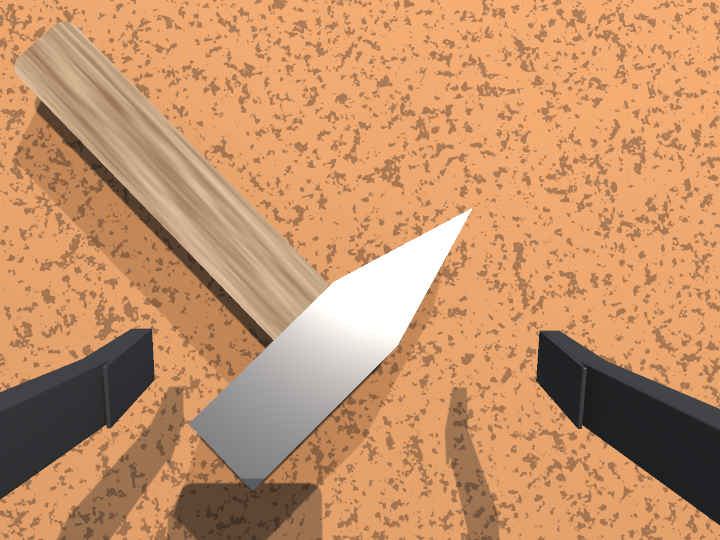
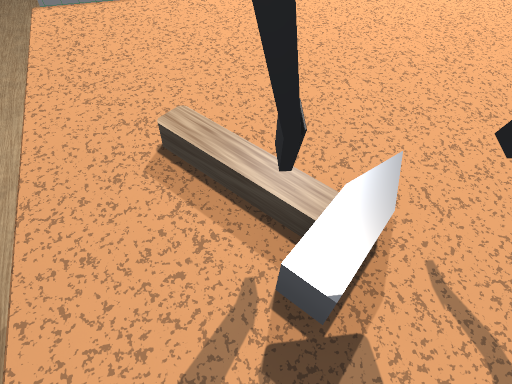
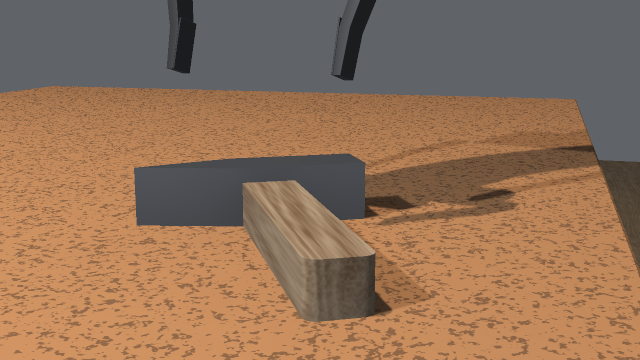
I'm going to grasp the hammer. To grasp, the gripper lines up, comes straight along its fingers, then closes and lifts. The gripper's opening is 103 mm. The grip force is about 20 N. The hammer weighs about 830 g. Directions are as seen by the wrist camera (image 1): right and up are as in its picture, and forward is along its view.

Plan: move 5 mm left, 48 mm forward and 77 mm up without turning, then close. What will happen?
The fingers miss it, and close on air.

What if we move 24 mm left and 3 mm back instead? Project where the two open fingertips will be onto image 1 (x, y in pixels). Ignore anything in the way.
(56, 356) and (450, 357)

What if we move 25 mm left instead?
(58, 354) and (443, 355)

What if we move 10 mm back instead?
(139, 360) and (549, 361)
